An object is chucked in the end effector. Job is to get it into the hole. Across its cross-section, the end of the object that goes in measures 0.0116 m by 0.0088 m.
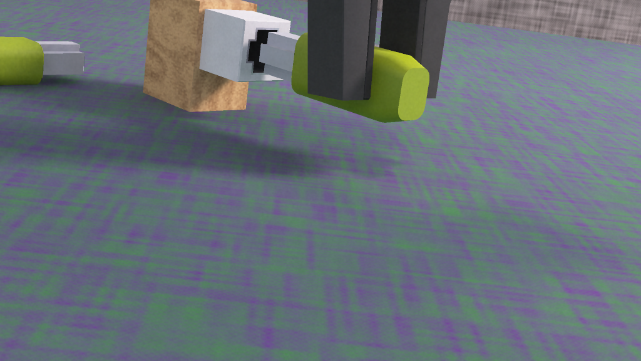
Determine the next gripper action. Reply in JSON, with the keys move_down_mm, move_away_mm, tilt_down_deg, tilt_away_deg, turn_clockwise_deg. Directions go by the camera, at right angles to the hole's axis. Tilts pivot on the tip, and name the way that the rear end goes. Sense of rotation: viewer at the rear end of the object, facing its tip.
{"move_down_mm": 0.5, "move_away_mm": -1.5, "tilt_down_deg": 0, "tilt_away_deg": -1, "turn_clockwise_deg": 0}
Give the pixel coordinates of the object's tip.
(274, 52)
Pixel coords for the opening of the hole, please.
(265, 51)
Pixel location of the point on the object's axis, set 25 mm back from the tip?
(334, 70)
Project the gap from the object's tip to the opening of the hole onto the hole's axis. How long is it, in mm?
2.3 mm
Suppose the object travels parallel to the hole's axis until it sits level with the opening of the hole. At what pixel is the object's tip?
(269, 50)
